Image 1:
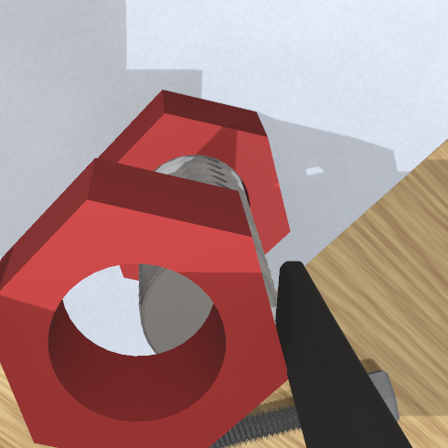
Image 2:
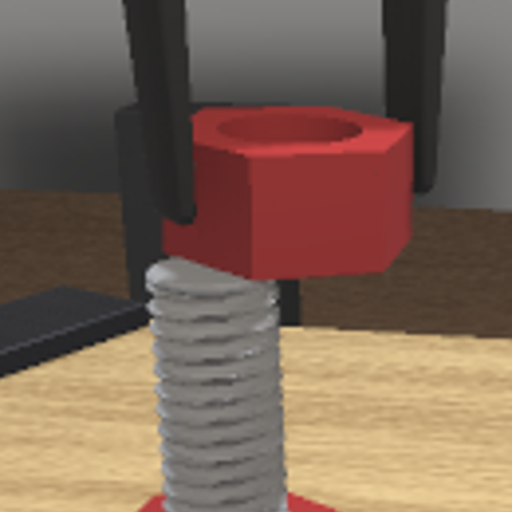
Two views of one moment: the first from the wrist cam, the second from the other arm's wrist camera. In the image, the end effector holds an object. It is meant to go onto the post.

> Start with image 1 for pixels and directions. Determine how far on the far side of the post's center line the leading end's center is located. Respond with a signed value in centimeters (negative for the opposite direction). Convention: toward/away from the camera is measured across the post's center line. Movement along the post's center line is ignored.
-0.72
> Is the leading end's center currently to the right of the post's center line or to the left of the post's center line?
Left
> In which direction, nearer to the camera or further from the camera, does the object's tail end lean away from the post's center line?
Nearer
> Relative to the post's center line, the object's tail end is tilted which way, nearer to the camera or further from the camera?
Nearer
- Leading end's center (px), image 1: (138, 287)
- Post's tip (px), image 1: (209, 317)
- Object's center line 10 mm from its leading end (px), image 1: (137, 320)
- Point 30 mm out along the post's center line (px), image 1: (228, 445)
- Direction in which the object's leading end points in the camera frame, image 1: [0.01, -0.44, 0.90]
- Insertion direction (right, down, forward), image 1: [0.00, -0.47, 0.88]
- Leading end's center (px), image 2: (291, 246)
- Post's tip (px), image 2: (211, 268)
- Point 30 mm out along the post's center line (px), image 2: (198, 56)
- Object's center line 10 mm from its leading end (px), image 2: (290, 178)
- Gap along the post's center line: 0.33 cm
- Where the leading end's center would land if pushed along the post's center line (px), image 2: (292, 268)
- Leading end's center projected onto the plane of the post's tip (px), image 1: (138, 277)
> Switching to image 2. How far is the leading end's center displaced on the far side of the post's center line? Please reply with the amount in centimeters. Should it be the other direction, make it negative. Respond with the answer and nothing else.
-0.16
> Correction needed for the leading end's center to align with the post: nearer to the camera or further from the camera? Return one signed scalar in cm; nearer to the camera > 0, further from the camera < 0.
-0.16
